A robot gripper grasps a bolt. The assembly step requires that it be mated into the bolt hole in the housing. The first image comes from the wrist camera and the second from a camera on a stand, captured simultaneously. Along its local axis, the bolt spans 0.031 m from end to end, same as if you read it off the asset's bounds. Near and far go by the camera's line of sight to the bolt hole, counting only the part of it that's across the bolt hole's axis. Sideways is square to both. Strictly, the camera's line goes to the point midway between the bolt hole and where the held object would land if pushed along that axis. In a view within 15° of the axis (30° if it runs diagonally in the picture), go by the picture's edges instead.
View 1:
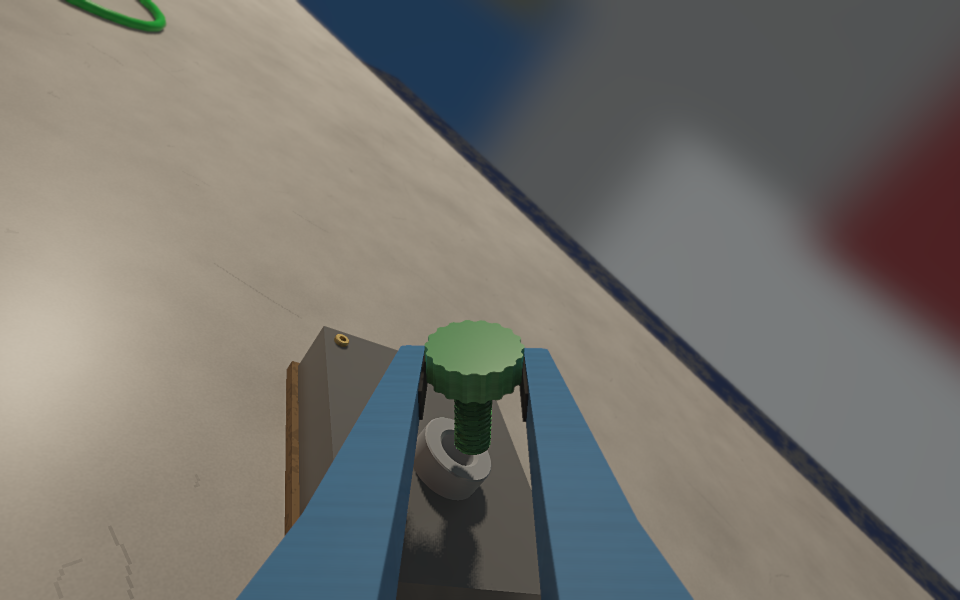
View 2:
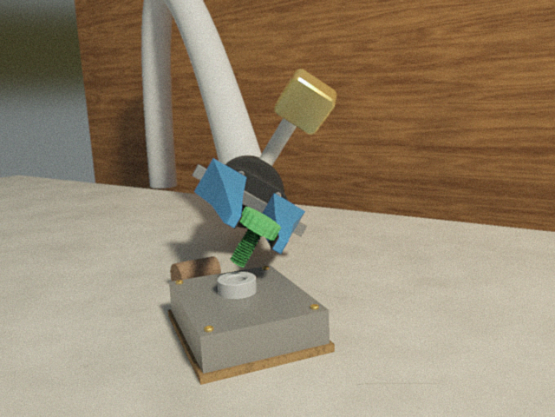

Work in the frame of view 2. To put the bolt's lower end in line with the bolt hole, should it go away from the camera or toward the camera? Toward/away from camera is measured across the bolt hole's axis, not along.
Toward
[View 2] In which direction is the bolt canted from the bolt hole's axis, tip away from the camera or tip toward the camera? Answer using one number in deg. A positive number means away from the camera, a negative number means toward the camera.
-1
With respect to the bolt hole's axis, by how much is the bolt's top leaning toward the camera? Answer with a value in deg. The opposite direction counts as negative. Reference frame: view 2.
-1
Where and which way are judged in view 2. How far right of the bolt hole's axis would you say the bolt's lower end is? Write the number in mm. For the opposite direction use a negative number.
0.7
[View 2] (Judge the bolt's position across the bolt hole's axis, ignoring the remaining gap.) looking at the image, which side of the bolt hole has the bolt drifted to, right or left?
right
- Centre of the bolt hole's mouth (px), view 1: (459, 447)
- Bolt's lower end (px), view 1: (472, 442)
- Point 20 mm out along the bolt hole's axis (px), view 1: (500, 399)
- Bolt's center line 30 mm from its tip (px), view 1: (474, 348)
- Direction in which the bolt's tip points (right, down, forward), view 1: [-0.02, 0.88, 0.47]
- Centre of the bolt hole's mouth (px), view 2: (236, 277)
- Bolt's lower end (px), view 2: (236, 262)
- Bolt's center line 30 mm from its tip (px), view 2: (262, 218)
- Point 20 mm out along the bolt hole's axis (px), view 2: (234, 244)
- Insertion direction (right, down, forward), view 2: [0.04, 0.98, 0.20]
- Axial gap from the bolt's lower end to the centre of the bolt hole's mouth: 7.3 mm
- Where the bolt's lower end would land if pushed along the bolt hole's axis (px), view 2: (237, 274)
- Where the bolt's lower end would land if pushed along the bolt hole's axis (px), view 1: (457, 460)
